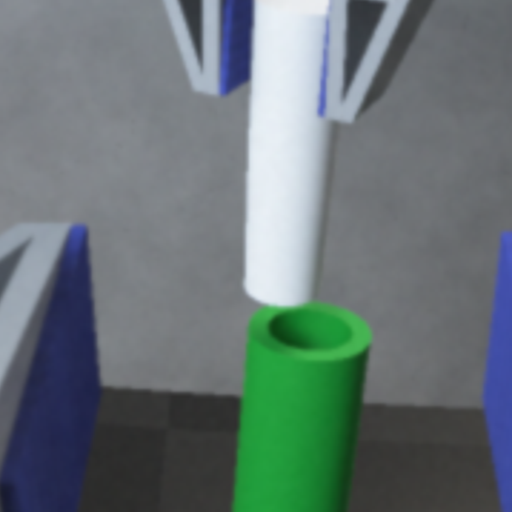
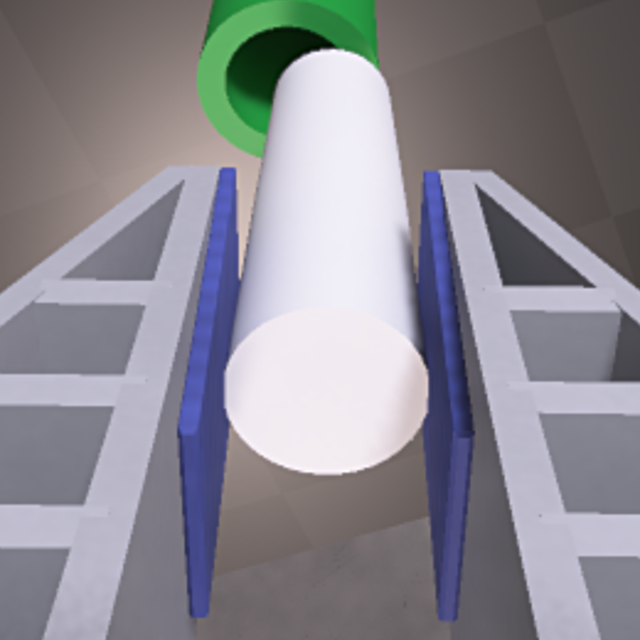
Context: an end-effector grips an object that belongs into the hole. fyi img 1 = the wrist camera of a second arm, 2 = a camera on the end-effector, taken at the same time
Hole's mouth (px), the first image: (310, 329)
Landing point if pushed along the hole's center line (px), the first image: (278, 326)
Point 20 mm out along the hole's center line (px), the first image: (323, 203)
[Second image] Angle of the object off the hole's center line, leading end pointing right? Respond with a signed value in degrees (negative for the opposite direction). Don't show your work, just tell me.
0
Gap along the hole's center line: 6.5 mm
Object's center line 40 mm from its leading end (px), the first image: (302, 20)
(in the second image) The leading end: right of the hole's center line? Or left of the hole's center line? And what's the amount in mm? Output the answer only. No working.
Right, 4.3 mm
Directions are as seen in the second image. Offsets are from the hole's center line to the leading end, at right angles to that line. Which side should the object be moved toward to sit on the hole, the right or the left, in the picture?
left
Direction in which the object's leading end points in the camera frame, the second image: [0.01, -0.43, 0.90]
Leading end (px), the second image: (332, 103)
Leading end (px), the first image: (282, 286)
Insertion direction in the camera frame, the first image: [-0.09, 0.92, 0.37]
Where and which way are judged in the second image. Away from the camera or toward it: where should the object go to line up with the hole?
Away from it
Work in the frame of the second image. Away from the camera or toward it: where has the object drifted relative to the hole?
Toward it
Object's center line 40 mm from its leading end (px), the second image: (326, 364)
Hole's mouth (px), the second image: (288, 84)
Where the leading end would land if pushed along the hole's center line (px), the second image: (332, 72)
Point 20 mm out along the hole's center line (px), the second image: (279, 192)
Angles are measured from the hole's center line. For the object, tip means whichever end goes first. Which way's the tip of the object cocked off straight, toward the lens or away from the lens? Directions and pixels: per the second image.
Away
